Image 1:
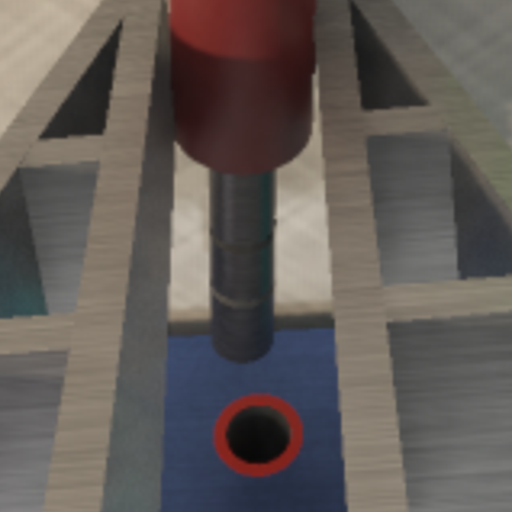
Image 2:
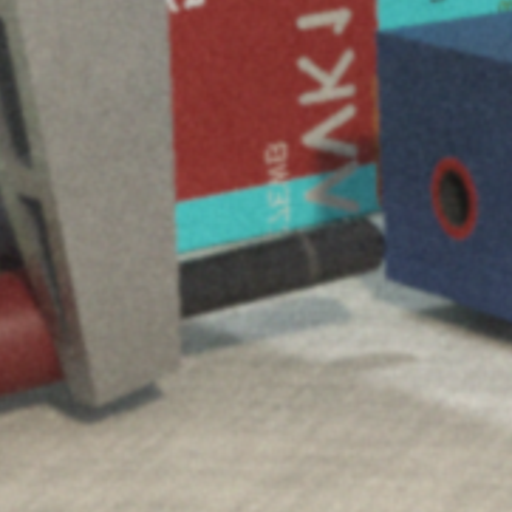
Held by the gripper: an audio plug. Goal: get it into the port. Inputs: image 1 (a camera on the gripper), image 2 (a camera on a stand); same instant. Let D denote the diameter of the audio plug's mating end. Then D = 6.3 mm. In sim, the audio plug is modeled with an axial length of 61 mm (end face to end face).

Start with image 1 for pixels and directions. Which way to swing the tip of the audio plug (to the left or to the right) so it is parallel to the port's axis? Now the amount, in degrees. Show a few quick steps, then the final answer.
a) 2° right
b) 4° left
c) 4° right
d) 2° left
Tip at (242, 343)
30 mm back along its center line: (242, 123)
If it were straight, that would be at (222, 142)
The difference has a component of 21.7 px to the right
At about 11.12 px/mm, that's 21.7 / 11.12 = 2.0 mm
Its rear end leans asin(2.0 / 30) = 4° that way, so its tip points to the left
So: c
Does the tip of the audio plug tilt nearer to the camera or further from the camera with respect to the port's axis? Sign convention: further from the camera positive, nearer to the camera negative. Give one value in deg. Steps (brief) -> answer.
Tip at (242, 343)
30 mm back along its center line: (242, 123)
If it were straight, that would be at (222, 142)
The difference has a component of 18.3 px further from the camera
At about 8.51 px/mm, that's 18.3 / 8.51 = 2.2 mm
Its rear end leans asin(2.2 / 30) = 4° that way, so its tip points nearer to the camera
So: -4
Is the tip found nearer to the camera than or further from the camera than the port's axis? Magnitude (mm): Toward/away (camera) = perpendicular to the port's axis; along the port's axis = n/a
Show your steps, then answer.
Image 1: tip at (242, 343), port at (258, 434)
Image 2: tip at (376, 242), port at (454, 198)
Let g be the gap along the axis, d the offset away from image 1's camera, and s the offset to the right in image 1
s ≈ -0.8 mm
In image 1 it looks 8.6 mm out along the axis: 0.53 g + 0.85 d = 8.6
In image 2 it looks 9.4 mm out along the axis: 0.85 g + 0.1 d + 0.52 s = 9.4
Solving: g = 11.2 mm, d = 3.1 mm
So: Further, 3.1 mm
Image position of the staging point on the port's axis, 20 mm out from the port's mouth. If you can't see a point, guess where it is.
(247, 316)
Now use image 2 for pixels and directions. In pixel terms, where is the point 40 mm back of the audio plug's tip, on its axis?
(47, 323)
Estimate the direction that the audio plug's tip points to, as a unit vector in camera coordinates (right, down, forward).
[0.86, -0.20, 0.47]
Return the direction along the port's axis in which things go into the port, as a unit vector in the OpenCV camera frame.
[0.83, -0.14, 0.53]
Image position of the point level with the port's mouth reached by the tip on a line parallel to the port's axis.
(460, 227)
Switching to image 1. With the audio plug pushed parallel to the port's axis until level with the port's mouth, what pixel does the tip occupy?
(248, 407)
